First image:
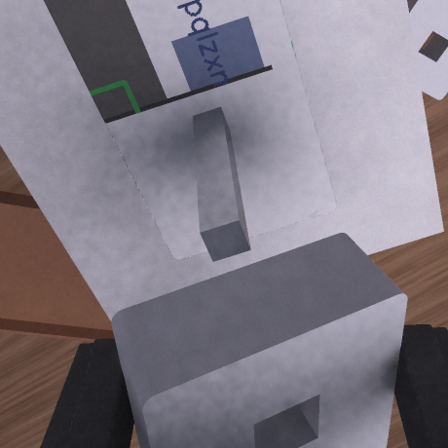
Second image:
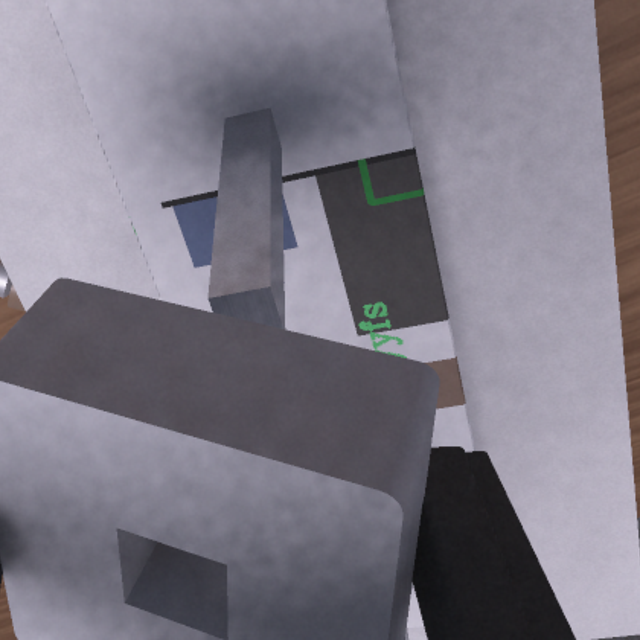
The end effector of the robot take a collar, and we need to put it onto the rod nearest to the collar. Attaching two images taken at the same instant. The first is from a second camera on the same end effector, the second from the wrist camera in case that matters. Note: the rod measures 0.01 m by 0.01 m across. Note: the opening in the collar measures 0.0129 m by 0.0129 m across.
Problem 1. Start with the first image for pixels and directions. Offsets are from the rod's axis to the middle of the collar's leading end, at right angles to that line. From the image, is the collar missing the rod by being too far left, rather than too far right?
No
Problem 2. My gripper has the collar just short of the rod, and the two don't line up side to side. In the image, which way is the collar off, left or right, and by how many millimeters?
Right, 0.9 mm
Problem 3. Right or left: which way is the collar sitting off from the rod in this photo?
right
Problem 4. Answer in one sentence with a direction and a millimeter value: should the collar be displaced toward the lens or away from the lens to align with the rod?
It should be displaced 3.0 mm toward the lens.
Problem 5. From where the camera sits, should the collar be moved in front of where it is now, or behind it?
in front
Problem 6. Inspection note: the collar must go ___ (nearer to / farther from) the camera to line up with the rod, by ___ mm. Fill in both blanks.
Nearer to, 3.0 mm
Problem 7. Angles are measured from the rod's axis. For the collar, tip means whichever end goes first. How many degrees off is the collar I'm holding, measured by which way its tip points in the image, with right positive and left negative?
-19°
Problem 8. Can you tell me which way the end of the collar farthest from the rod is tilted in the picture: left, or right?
Right
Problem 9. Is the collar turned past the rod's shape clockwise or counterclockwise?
clockwise
